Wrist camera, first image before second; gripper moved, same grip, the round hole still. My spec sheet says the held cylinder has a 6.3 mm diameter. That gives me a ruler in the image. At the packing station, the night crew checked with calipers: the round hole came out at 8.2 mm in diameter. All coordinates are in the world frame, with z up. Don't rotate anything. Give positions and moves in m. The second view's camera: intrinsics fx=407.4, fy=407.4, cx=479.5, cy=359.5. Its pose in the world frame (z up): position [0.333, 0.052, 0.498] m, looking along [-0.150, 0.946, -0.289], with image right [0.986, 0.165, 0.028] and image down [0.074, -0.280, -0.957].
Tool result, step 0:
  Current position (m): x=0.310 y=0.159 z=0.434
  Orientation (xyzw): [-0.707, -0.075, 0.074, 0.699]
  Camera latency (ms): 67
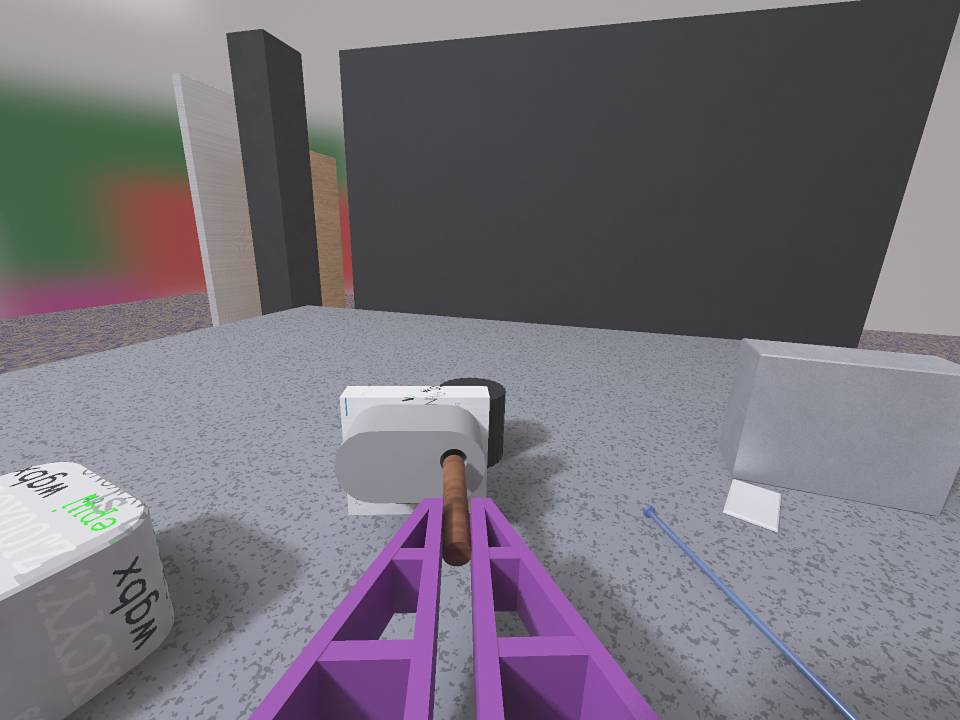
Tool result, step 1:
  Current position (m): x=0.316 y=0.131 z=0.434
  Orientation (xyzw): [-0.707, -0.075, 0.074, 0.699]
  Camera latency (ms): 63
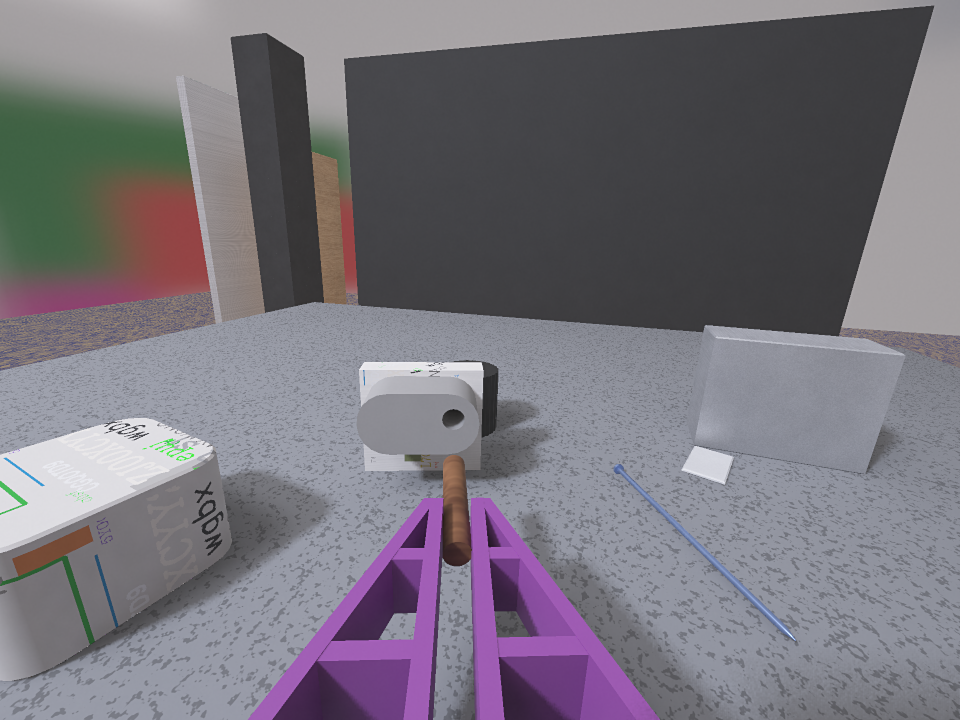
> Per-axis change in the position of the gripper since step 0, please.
x=0.006 y=-0.028 z=0.000
